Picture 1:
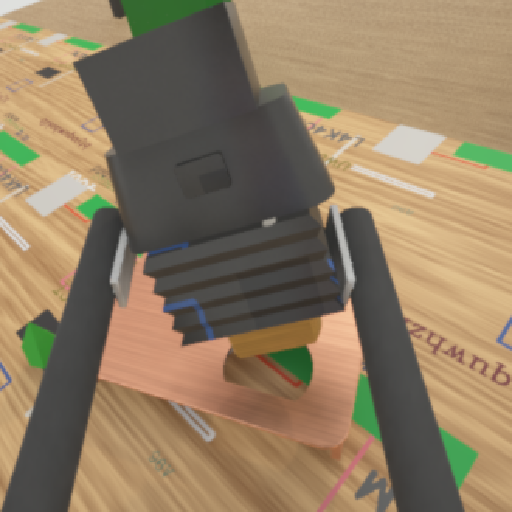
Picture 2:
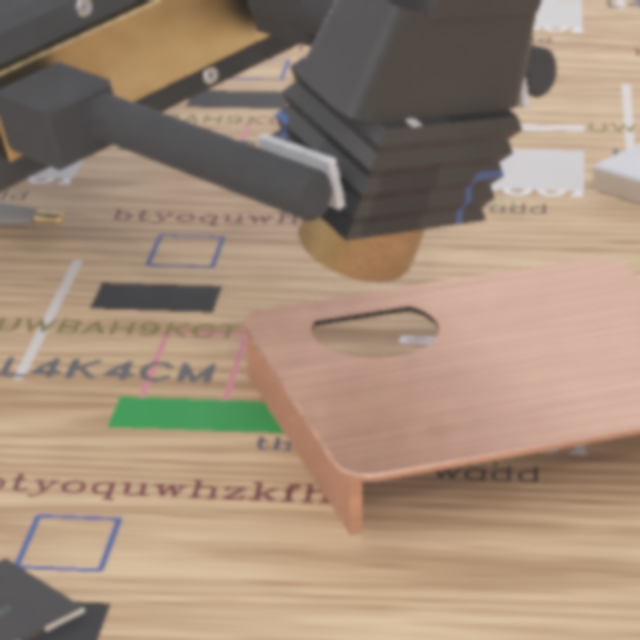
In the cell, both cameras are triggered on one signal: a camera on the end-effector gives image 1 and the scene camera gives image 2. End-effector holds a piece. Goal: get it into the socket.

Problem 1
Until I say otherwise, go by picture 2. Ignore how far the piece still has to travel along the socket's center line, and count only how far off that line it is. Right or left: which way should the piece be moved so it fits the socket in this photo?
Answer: right
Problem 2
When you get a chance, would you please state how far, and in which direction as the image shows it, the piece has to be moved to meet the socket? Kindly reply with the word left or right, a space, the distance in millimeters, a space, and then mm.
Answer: right 5 mm
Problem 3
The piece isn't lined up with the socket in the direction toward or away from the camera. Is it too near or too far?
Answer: Too near
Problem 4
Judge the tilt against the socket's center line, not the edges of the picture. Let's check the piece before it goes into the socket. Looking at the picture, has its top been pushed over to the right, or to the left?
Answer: Right
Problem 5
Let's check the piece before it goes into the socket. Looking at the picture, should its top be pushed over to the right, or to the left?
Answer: Left
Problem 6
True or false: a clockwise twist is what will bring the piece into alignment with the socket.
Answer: True
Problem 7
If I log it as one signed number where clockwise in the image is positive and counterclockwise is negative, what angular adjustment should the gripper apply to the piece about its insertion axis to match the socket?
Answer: 21°
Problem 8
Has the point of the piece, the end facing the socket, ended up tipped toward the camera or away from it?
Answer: Away from it
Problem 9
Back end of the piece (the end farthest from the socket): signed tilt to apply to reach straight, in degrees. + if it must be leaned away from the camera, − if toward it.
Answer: 6°
